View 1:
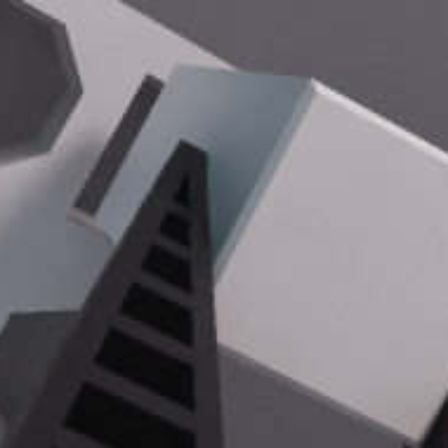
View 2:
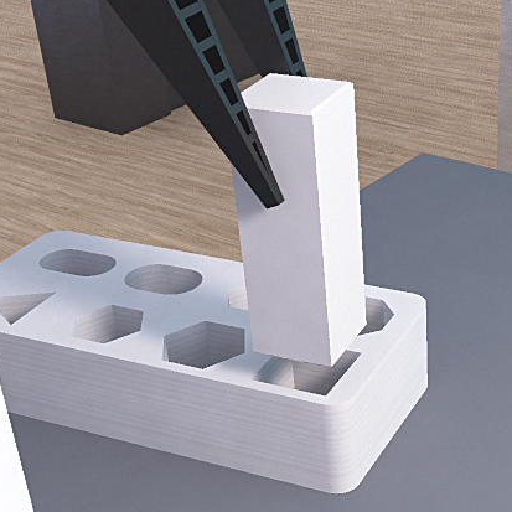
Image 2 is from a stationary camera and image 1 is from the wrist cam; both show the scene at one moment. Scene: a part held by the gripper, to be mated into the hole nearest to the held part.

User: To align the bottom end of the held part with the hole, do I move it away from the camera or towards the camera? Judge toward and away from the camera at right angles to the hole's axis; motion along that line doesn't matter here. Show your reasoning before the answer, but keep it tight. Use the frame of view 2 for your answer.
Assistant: Tip at (311, 340), hole at (307, 366)
Gap along the axis ≈ 15.6 mm
Pushed straight in, it lands at (313, 370)
Its miss has a component of 5.2 px towards the camera
Scale that way ≈ 1.24 px/mm
Offset = 5.2 / 1.24 = 4.2 mm
=> Away

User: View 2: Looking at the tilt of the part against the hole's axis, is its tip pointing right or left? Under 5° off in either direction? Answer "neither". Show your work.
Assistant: Tip at (311, 340)
50 mm back along its center line: (302, 234)
If it were straight, that would be at (302, 234)
The difference has a component of 0.0 px right
At about 2.5 px/mm, that's 0.0 / 2.5 = 0.0 mm
Its back end leans asin(0.0 / 50) = 0° that way
=> neither

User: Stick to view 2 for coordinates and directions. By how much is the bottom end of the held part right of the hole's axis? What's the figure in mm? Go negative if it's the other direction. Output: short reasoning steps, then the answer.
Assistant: Tip at (311, 340), hole at (307, 366)
Gap along the axis ≈ 15.6 mm
Pushed straight in, it lands at (313, 370)
Its miss has a component of 6.3 px right
Scale that way ≈ 2.31 px/mm
Offset = 6.3 / 2.31 = 2.7 mm
=> 2.7
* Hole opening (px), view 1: (177, 183)
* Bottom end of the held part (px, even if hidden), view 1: (209, 178)
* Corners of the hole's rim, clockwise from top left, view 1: (147, 72), (285, 151), (207, 293), (66, 217)
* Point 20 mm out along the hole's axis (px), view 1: (193, 194)
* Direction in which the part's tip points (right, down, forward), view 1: [-0.21, -0.01, 0.98]
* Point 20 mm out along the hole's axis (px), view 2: (303, 326)
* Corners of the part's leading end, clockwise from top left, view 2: (293, 314), (362, 327), (330, 367), (257, 353)
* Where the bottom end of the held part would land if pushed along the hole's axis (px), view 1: (196, 171)

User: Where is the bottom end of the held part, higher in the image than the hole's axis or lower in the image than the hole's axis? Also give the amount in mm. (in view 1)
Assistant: 2.7 mm higher

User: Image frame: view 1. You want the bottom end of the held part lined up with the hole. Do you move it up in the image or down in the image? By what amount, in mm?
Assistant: 2.7 mm down

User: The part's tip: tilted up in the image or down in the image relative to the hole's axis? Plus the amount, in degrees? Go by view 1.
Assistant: 0°
